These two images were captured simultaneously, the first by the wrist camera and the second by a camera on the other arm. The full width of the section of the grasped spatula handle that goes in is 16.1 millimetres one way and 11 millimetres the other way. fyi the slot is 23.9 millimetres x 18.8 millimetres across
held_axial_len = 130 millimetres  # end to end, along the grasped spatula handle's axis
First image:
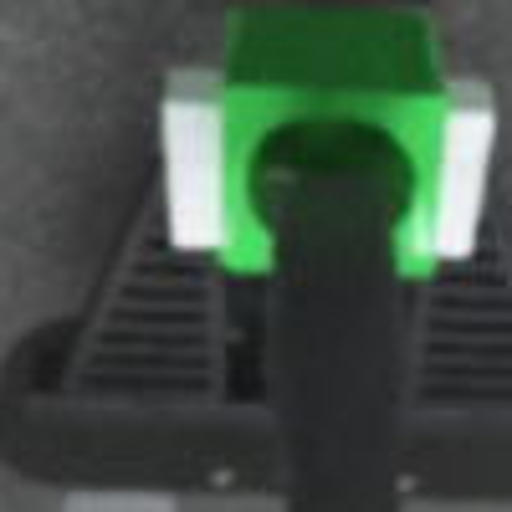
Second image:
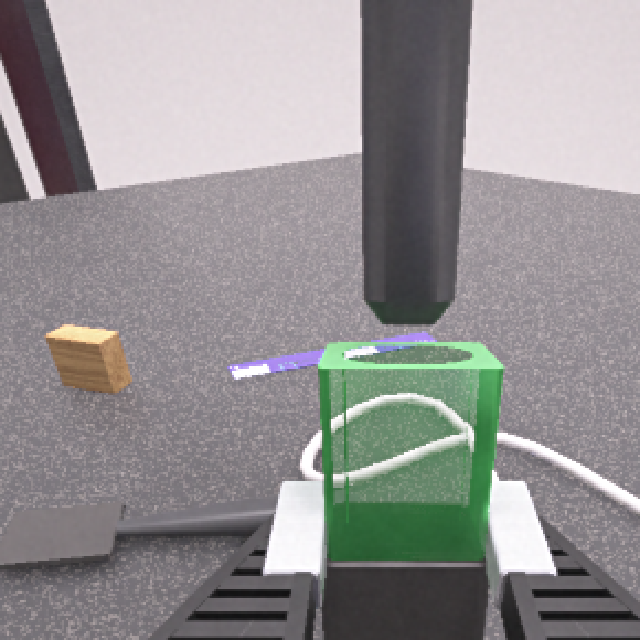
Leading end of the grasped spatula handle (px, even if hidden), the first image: (331, 201)
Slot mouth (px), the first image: (331, 185)
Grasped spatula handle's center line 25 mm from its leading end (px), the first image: (334, 286)
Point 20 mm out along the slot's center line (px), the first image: (333, 249)
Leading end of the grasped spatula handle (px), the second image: (408, 323)
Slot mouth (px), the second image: (407, 354)
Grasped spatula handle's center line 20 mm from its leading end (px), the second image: (411, 192)
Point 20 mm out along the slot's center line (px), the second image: (410, 229)
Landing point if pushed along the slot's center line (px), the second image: (407, 354)
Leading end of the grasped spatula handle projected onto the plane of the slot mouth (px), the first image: (331, 185)
